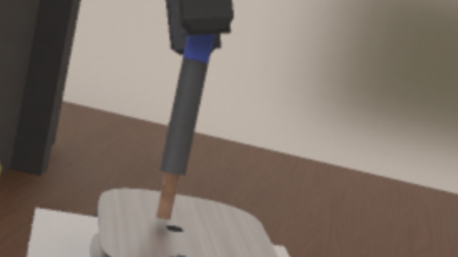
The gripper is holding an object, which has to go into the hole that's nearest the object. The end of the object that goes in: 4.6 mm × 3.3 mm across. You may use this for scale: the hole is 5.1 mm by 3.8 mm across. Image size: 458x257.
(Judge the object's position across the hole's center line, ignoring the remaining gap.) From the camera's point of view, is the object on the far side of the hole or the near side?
The far side

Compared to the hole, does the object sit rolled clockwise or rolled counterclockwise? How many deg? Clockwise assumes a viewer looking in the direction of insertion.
Unclear from this view: probably between 17 deg clockwise and 21 deg counterclockwise. A closer look or another angle would help.

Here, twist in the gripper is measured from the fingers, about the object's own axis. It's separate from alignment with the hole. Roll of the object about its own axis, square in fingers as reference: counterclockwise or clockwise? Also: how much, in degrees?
Hard to tell from this view: probably between 14 deg clockwise and 25 deg counterclockwise. I'd look again from closer, or from another side.

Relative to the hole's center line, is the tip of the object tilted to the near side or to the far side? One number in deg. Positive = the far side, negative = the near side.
-9

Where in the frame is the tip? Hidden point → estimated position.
(163, 218)

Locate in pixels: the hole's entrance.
(174, 228)

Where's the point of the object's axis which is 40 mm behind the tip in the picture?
(198, 47)

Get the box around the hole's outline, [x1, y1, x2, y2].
[166, 225, 183, 232]

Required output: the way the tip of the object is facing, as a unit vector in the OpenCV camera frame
[-0.21, 0.98, 0.02]

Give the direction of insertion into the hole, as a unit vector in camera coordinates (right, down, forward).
[-0.23, 0.96, 0.18]

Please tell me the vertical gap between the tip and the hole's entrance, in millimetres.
1.2 mm

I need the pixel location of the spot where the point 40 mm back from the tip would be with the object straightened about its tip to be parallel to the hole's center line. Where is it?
(198, 48)
